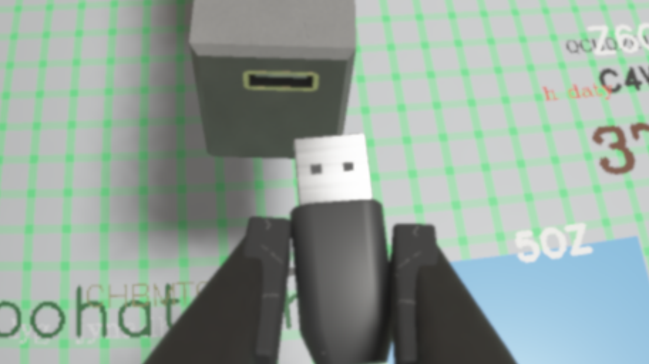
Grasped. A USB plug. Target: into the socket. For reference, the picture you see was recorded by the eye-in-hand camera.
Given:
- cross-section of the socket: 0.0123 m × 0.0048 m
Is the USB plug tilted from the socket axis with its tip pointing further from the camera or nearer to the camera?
Nearer
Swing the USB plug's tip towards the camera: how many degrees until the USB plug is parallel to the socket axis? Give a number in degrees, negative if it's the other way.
-6.2
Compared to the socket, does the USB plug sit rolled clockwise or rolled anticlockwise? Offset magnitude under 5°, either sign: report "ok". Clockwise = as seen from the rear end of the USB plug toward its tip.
ok
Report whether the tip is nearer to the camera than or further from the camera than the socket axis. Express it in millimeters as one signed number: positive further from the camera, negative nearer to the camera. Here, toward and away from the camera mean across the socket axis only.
-8.8
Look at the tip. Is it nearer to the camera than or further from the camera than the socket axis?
Nearer
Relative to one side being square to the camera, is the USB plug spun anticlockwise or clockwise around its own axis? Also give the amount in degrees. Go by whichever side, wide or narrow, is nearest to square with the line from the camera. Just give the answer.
Clockwise, 2.5°
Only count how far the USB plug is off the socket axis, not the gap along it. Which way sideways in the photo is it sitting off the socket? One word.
right
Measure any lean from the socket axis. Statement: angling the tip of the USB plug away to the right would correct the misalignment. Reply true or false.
true
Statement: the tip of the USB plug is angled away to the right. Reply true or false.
false
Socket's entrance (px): [280, 81]
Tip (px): [329, 140]
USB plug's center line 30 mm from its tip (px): [346, 316]
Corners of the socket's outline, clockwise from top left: [247, 73], [314, 75], [313, 88], [248, 86]
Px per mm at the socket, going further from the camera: 2.7
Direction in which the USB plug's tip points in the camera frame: [-0.10, -0.86, 0.49]
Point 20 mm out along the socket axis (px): [278, 177]
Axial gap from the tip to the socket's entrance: 16.9 mm
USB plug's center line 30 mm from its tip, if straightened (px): [331, 312]
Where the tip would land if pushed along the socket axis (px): [328, 56]
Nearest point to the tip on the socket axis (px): [278, 162]
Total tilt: 7.9°
